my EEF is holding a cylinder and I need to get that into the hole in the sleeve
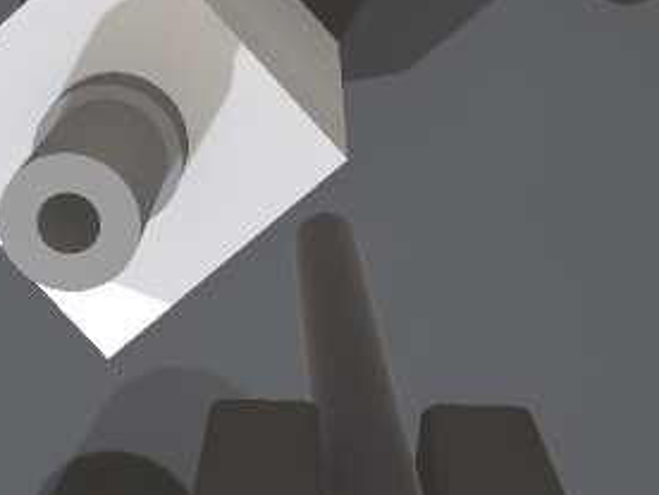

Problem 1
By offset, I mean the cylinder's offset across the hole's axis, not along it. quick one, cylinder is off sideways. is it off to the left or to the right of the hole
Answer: to the right

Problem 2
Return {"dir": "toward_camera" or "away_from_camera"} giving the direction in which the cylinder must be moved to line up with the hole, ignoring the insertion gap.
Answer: {"dir": "away_from_camera"}

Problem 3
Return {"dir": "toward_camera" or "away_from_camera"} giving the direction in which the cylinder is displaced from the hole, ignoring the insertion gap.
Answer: {"dir": "toward_camera"}

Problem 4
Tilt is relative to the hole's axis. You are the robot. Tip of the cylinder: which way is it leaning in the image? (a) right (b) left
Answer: b

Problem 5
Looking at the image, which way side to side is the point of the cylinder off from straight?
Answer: Left

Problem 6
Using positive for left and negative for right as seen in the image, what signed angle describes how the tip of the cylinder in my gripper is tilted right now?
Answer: 4°
